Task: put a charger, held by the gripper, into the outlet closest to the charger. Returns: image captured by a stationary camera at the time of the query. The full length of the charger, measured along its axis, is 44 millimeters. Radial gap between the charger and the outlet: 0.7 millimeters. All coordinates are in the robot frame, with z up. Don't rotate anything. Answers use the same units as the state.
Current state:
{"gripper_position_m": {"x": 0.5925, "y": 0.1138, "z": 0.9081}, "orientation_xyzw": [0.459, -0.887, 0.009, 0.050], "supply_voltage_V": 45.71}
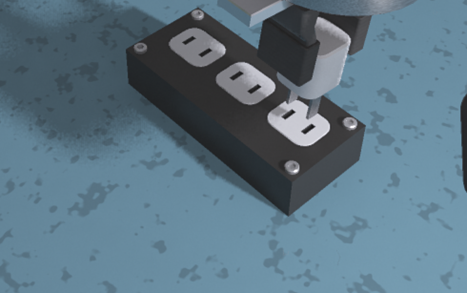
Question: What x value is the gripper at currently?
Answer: 0.5925
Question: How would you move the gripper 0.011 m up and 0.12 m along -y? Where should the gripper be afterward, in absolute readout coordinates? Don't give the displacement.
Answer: {"x": 0.5925, "y": -0.0062, "z": 0.9191}
